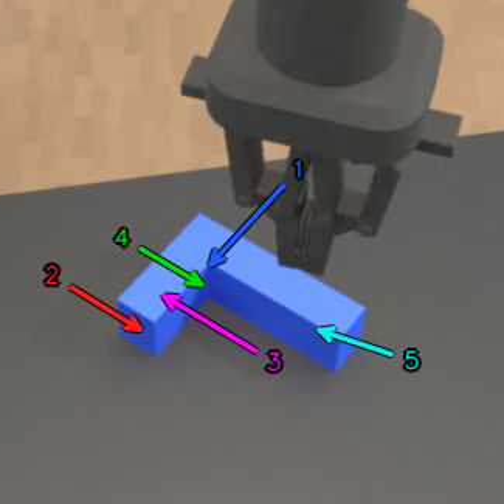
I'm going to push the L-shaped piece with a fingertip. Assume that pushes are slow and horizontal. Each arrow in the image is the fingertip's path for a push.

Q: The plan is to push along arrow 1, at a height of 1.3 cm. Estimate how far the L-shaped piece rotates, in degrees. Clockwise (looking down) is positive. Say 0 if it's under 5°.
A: -18
